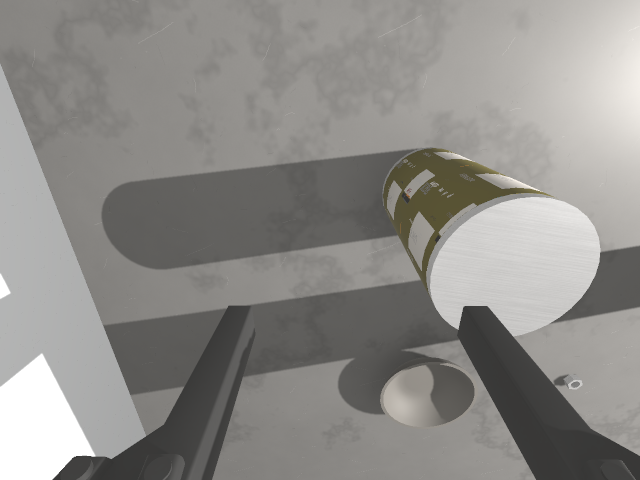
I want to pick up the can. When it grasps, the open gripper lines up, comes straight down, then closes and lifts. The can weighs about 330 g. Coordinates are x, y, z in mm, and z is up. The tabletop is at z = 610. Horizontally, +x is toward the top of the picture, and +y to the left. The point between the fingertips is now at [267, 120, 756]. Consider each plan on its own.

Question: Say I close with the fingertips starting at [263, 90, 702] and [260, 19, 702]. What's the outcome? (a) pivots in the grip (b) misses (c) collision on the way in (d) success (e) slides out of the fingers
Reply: d

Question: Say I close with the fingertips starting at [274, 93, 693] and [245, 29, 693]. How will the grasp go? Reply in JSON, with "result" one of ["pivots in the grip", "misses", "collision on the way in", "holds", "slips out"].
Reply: {"result": "holds"}

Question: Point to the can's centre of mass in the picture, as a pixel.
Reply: [455, 220]
